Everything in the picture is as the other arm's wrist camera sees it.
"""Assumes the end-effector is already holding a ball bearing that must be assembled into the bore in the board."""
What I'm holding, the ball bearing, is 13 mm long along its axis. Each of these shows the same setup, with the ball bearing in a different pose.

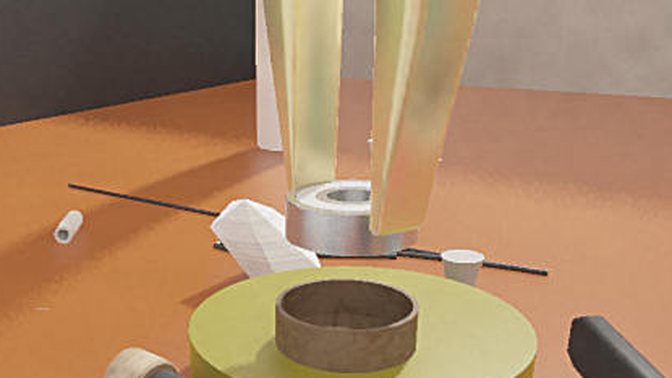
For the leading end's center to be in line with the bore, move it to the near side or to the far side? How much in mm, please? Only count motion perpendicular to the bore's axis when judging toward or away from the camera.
near side, 3.1 mm
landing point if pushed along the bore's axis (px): (348, 299)

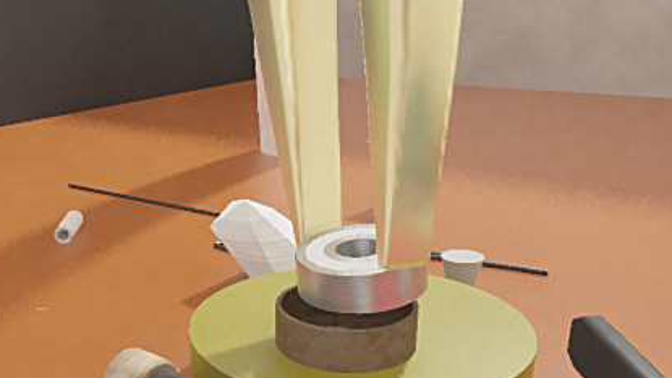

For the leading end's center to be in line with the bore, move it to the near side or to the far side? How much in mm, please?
near side, 4.8 mm
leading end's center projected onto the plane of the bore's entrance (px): (361, 297)

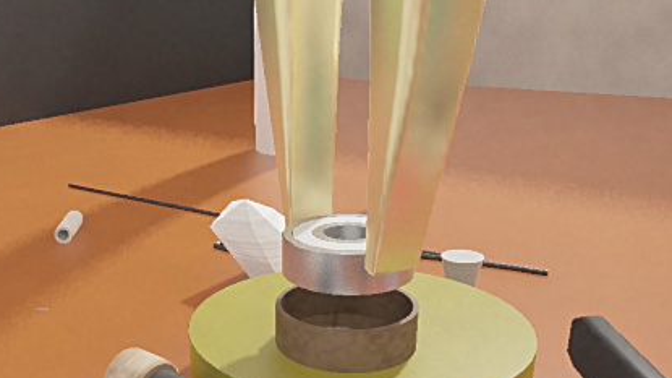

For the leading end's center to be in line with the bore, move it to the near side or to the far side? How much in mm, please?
0.0 mm
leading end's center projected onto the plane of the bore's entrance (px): (345, 302)

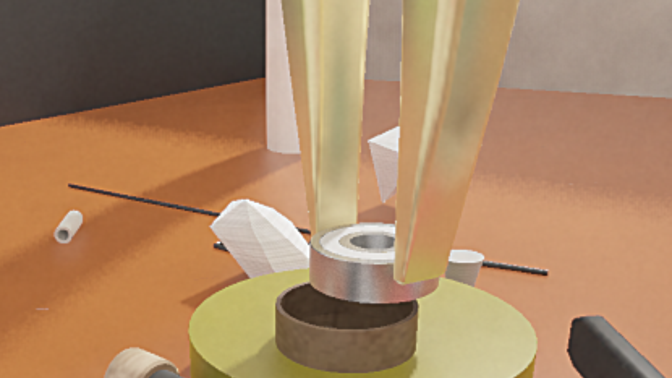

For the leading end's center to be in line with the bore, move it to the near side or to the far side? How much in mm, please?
near side, 7.1 mm
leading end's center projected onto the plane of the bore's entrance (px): (372, 295)

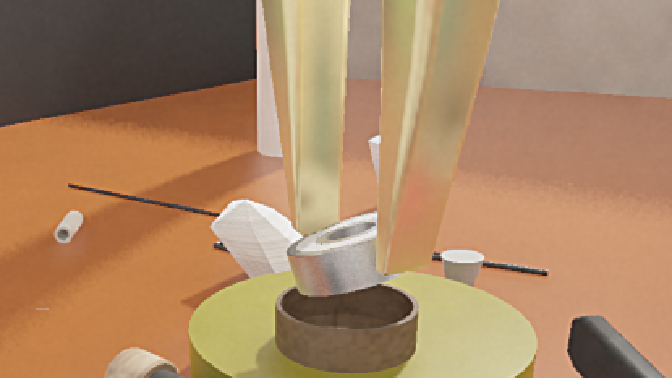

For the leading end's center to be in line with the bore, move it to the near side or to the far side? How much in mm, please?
far side, 7.1 mm
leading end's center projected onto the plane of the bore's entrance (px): (361, 311)

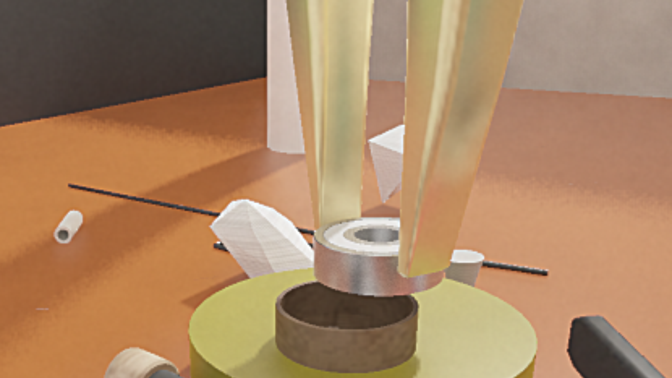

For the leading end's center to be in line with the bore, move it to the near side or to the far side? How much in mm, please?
near side, 7.8 mm
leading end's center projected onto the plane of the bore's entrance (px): (375, 295)

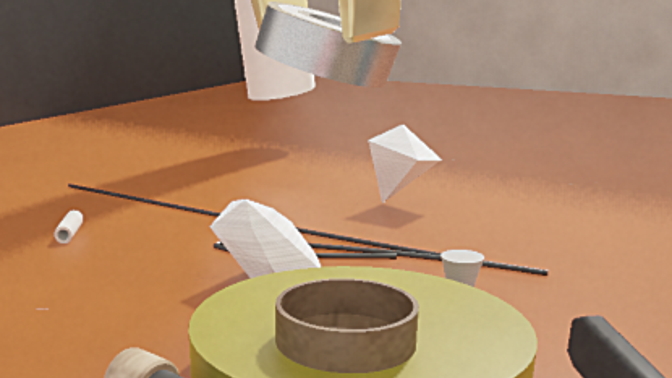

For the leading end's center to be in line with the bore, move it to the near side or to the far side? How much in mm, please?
near side, 8.6 mm
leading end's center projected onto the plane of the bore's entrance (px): (315, 292)

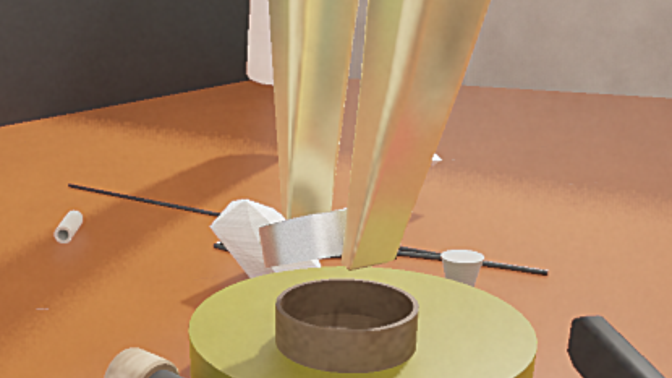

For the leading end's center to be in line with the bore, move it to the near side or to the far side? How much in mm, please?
far side, 4.2 mm
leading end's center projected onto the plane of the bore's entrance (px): (329, 307)
